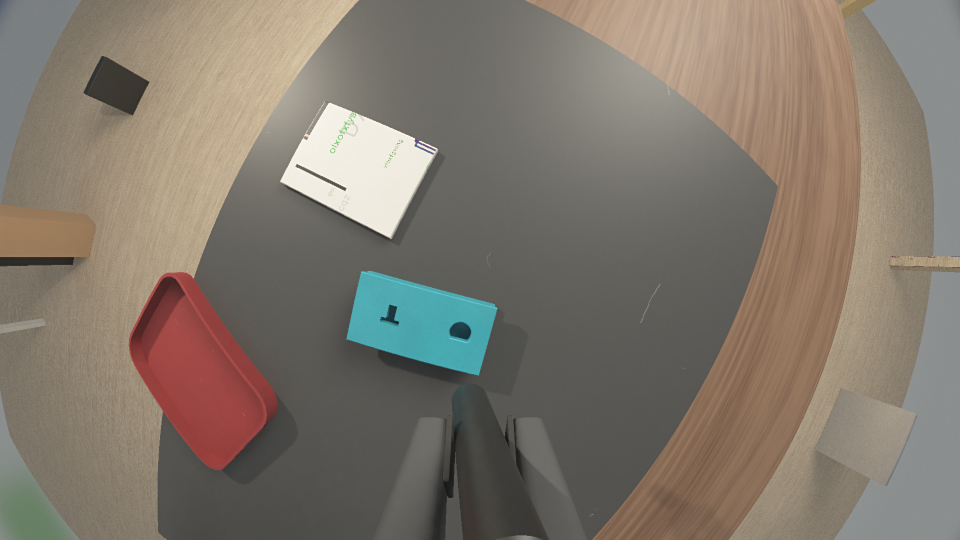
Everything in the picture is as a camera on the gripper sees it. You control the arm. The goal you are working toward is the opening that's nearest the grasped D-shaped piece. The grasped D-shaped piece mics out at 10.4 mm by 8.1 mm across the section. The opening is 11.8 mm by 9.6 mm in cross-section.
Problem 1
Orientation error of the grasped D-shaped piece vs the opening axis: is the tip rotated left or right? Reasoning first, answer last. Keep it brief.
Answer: Tip at (469, 400)
50 mm back along its center line: (494, 499)
If it were straight, that would be at (477, 518)
The difference has a component of 16.6 px right
At about 6.58 px/mm, that's 16.6 / 6.58 = 2.5 mm
Its tail end leans asin(2.5 / 50) = 3° that way, so its tip points left
=> Left

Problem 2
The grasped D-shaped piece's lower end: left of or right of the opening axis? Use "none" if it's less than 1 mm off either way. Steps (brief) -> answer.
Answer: Tip at (469, 400), opening at (460, 333)
Gap along the axis ≈ 87.7 mm
Pushed straight in, it lands at (466, 335)
Its miss has a component of 6.0 px right
Scale that way ≈ 1.88 px/mm
Offset = 6.0 / 1.88 = 3.2 mm
=> Right

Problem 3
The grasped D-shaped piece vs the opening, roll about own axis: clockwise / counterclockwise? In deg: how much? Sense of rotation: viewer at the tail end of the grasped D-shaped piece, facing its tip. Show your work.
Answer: Across its tip, its midline runs from (453, 400) to (485, 399)
Matched to the opening, that would run from (454, 396) to (485, 403)
So it's rolled about 15° counterclockwise
=> Counterclockwise, 15 degrees

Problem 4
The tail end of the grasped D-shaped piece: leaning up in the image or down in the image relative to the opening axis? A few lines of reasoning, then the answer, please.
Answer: Tip at (469, 400)
50 mm back along its center line: (494, 499)
If it were straight, that would be at (477, 518)
The difference has a component of 17.2 px up in the image
At about 4.58 px/mm, that's 17.2 / 4.58 = 3.8 mm
Its tail end leans asin(3.8 / 50) = 4° that way, so its tip points down in the image
=> Up
